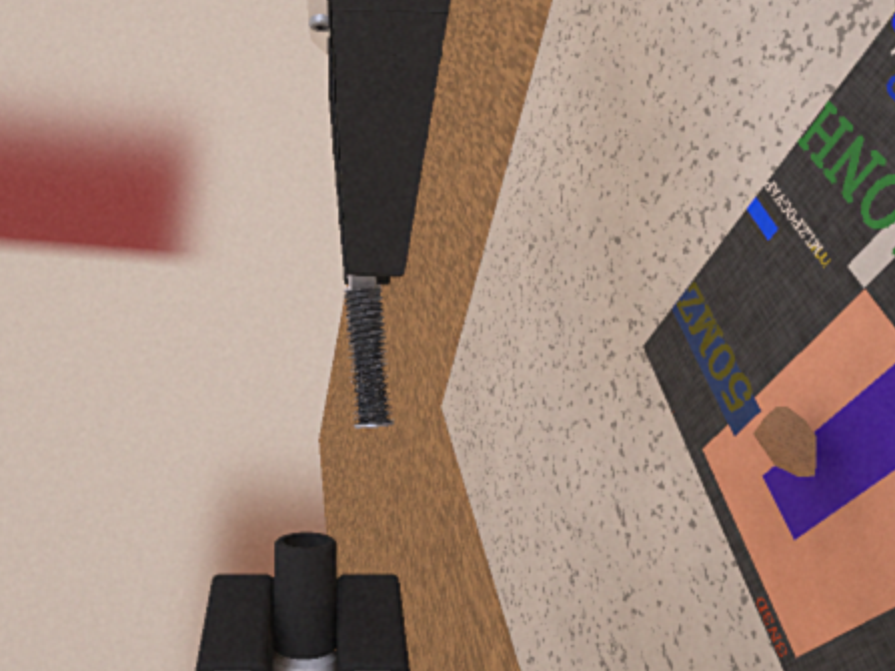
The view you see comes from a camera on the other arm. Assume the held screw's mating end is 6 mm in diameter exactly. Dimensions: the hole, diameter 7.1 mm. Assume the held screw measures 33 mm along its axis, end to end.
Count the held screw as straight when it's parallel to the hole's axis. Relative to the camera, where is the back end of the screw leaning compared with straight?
Away from the camera
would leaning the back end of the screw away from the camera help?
no
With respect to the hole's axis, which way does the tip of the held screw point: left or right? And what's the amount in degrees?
right, 4 deg
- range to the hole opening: 12.3 cm
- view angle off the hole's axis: 74 deg
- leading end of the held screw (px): (374, 426)
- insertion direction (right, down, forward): [0.00, 0.98, -0.18]
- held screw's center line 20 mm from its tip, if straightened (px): (372, 284)
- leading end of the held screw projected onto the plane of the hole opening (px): (375, 569)
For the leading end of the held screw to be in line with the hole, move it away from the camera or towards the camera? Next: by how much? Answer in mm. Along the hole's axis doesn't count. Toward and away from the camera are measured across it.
away, 13.2 mm
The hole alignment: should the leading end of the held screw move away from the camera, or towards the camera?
away
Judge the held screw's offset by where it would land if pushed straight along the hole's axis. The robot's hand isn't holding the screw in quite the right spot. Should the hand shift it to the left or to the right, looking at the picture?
It should shift it to the left.
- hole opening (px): (305, 540)
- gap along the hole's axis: 18.8 mm
